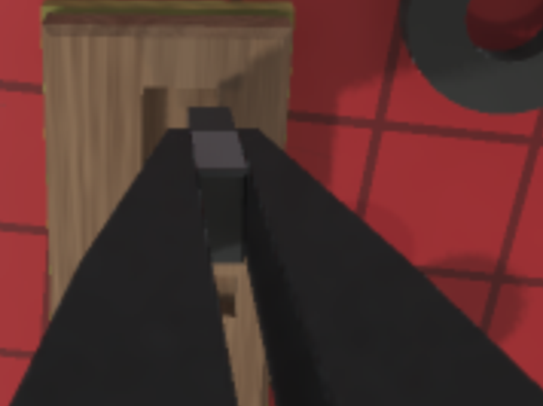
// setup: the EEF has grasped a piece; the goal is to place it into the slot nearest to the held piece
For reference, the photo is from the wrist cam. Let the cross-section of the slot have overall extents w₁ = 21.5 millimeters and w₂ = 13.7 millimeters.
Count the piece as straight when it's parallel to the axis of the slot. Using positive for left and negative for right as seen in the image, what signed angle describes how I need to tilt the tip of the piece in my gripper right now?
-2.0°
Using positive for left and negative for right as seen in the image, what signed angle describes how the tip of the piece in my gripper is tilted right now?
2.0°
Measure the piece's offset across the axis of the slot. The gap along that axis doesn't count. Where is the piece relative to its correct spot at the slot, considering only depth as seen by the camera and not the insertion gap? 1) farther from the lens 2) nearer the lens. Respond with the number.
2
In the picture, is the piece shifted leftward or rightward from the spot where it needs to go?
It's shifted rightward.
